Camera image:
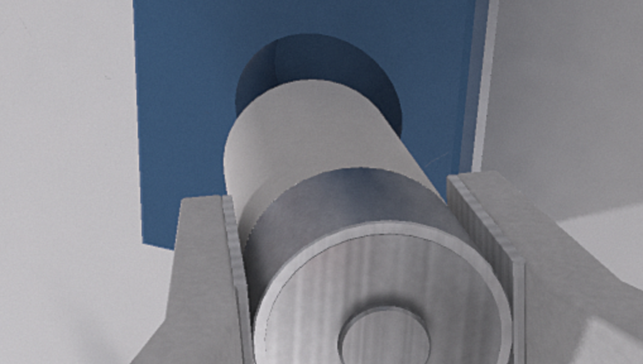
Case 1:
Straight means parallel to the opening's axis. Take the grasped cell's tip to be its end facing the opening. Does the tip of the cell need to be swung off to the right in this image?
Yes.
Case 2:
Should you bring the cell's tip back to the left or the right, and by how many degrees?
The right, 24°
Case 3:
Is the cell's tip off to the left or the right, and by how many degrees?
The left, 24°
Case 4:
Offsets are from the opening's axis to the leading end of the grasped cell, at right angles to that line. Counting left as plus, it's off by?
-3 mm
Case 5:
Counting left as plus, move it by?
3 mm
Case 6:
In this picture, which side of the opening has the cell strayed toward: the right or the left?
It has strayed toward the right.
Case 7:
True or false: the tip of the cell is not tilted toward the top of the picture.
True
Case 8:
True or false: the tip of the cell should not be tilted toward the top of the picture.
False
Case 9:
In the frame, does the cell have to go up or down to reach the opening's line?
It has to go up in the frame.
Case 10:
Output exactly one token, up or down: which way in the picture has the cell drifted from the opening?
down
